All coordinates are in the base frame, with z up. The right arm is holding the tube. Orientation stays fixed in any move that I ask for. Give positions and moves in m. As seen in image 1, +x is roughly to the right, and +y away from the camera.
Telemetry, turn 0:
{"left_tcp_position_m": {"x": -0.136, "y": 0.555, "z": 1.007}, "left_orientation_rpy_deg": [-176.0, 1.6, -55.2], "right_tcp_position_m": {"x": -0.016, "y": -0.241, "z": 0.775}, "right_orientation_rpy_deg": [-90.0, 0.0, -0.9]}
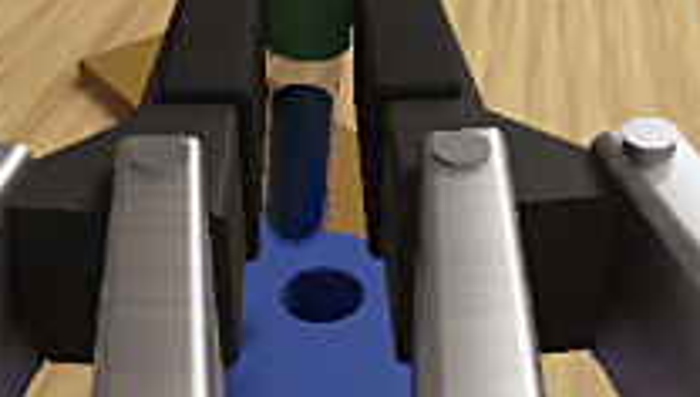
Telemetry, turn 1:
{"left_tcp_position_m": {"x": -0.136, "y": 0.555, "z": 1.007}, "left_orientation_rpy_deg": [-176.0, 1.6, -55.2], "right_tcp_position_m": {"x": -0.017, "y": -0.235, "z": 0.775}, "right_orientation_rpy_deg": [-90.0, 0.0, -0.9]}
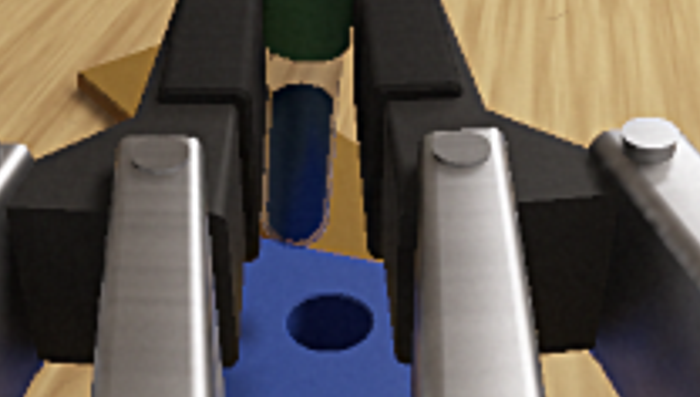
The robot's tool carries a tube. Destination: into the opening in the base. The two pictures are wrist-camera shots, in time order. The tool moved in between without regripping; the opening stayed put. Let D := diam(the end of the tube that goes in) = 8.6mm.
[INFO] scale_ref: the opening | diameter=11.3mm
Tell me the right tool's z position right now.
0.775 m
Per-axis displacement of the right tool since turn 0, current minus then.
{"x": -0.001, "y": 0.006, "z": 0.000}
